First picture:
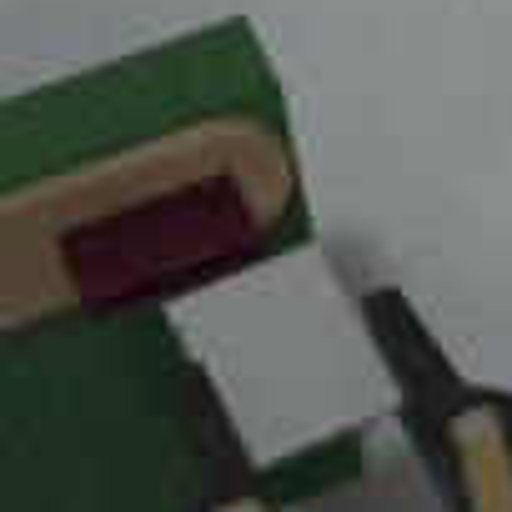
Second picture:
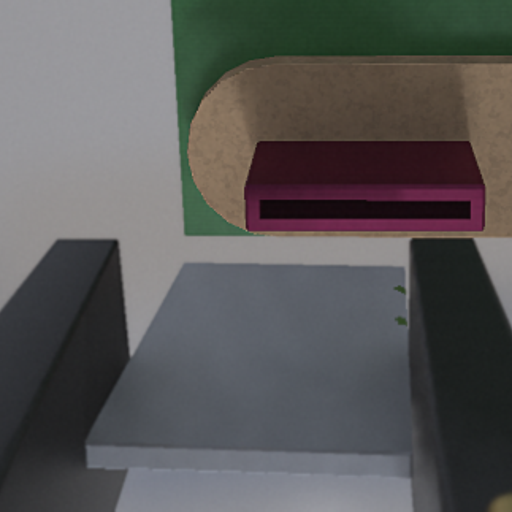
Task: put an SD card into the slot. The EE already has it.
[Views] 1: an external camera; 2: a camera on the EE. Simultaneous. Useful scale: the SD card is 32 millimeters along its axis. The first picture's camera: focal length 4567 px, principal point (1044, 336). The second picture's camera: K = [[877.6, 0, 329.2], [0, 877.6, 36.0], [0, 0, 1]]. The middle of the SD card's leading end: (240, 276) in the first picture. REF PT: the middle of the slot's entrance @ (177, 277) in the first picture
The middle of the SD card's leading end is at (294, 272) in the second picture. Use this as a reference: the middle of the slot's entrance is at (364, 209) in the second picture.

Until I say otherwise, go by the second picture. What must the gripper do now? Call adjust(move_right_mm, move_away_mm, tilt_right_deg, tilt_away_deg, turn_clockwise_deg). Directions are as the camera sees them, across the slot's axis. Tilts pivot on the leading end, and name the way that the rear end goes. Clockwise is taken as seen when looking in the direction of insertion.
adjust(7.5, -4.3, 3, 5, 0)
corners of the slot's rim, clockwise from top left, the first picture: (98, 301), (253, 243), (256, 253), (100, 311)
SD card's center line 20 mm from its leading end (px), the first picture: (294, 376)
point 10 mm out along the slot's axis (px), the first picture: (200, 323)
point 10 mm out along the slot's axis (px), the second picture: (365, 252)
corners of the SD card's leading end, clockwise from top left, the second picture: (184, 261), (405, 265), (405, 283), (185, 279)
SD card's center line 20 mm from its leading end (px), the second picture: (269, 372)
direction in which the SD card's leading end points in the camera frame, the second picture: [0.07, -0.16, 0.98]
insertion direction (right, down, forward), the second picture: [0.03, -0.26, 0.97]
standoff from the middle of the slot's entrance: 7.4 mm
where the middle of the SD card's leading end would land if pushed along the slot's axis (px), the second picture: (298, 239)
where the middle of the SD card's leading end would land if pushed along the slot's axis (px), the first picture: (222, 242)
